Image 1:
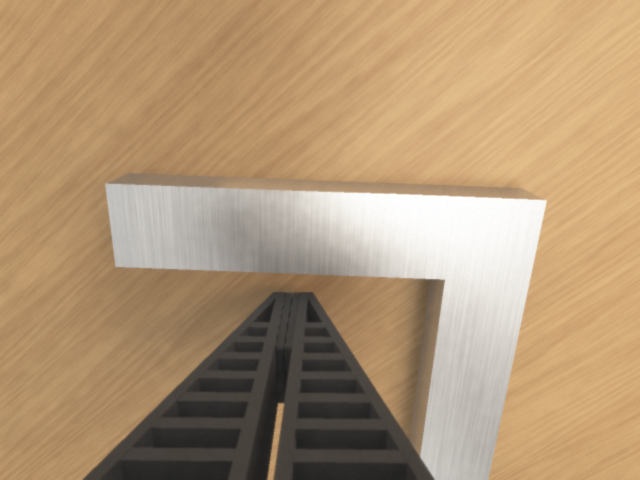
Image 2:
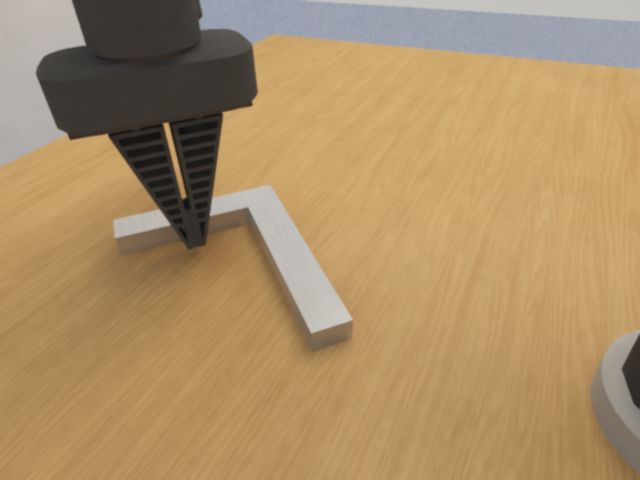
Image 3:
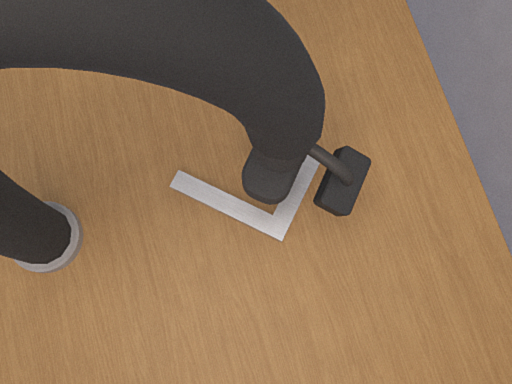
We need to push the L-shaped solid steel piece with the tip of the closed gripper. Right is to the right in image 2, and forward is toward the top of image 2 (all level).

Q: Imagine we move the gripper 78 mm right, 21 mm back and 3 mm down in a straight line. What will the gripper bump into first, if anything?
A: The L-shaped solid steel piece
